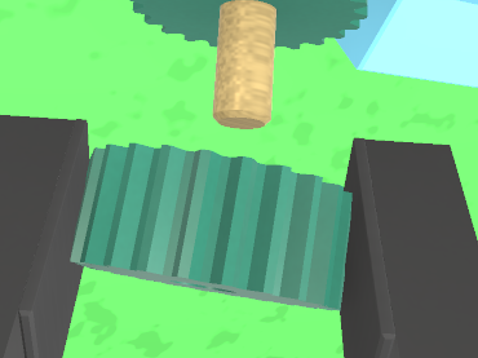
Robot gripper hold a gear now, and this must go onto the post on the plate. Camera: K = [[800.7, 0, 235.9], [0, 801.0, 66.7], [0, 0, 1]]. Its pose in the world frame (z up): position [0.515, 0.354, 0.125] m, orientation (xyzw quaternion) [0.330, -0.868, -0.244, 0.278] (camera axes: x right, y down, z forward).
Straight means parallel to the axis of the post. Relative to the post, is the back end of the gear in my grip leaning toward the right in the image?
No

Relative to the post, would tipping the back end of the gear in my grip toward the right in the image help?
Yes

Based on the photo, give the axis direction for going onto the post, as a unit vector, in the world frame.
[0.18, -0.60, -0.78]

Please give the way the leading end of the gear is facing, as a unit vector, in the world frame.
[0.11, -0.67, -0.73]

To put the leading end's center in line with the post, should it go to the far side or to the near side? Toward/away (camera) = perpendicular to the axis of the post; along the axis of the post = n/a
far side

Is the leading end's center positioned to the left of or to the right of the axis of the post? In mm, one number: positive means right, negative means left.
-1.8

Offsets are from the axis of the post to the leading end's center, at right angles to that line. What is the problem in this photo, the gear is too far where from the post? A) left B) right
A

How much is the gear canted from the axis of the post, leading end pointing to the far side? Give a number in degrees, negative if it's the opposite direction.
-1

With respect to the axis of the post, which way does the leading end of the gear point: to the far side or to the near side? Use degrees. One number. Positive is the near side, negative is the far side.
1

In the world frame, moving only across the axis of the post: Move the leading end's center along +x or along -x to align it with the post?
-x
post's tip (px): (241, 123)
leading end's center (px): (222, 178)
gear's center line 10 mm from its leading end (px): (206, 267)
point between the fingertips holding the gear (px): (217, 183)
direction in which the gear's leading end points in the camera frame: [0.17, -0.94, 0.30]
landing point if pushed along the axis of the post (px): (226, 114)
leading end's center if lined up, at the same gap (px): (237, 184)
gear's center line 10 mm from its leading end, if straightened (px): (216, 268)
